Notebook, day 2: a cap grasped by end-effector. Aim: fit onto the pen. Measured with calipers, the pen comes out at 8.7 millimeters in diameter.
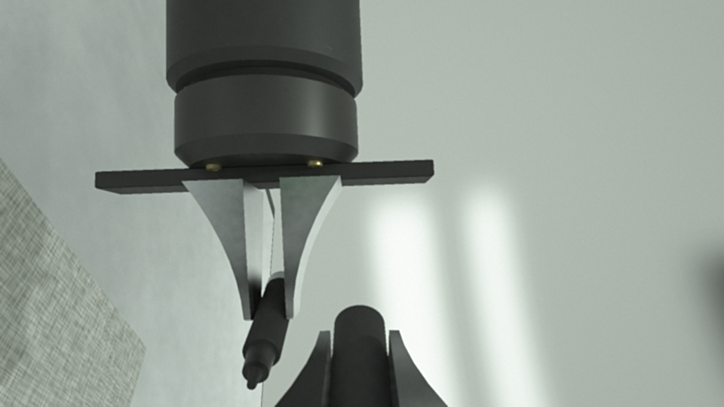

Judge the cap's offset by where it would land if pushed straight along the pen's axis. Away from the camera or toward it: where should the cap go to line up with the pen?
Away from it

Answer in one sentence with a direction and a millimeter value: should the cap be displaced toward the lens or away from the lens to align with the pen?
It should be displaced 26 mm away from the lens.

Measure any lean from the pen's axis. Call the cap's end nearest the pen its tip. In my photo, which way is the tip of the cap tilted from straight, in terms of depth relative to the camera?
Toward the camera

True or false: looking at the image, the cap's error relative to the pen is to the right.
True

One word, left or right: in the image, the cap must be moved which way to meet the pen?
left
